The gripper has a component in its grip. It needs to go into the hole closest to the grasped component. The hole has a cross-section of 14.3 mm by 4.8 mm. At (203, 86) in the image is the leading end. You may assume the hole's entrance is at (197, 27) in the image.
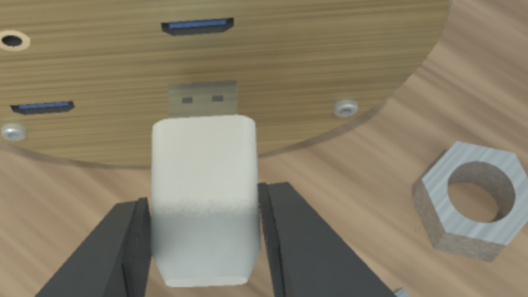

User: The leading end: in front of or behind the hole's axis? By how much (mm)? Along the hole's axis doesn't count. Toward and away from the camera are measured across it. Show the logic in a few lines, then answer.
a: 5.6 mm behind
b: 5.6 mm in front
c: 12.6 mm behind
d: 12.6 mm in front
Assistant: Leading end at (203, 86), hole at (197, 27)
Gap along the axis ≈ 6.2 mm
Pushed straight in, it lands at (201, 61)
Its miss has a component of 34.5 px away from the viewer
Scale that way ≈ 2.74 px/mm
Offset = 34.5 / 2.74 = 12.6 mm
Answer: c
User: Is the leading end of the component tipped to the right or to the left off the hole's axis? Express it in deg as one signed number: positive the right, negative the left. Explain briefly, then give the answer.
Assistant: Leading end at (203, 86)
30 mm back along its center line: (205, 223)
If it were straight, that would be at (212, 221)
The difference has a component of 7.0 px to the left
At about 5.24 px/mm, that's 7.0 / 5.24 = 1.3 mm
Its back end leans asin(1.3 / 30) = 2° that way, so its leading end points to the right
Answer: 2
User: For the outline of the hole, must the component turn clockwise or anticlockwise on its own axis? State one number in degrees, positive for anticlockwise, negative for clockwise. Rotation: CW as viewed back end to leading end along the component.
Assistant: -3
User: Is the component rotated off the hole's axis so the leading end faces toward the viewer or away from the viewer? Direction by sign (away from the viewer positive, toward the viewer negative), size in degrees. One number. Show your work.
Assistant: Leading end at (203, 86)
30 mm back along its center line: (205, 223)
If it were straight, that would be at (212, 221)
The difference has a component of 1.2 px away from the viewer
At about 1.89 px/mm, that's 1.2 / 1.89 = 0.6 mm
Its back end leans asin(0.6 / 30) = 1° that way, so its leading end points toward the viewer
Answer: -1
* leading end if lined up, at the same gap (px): (199, 53)
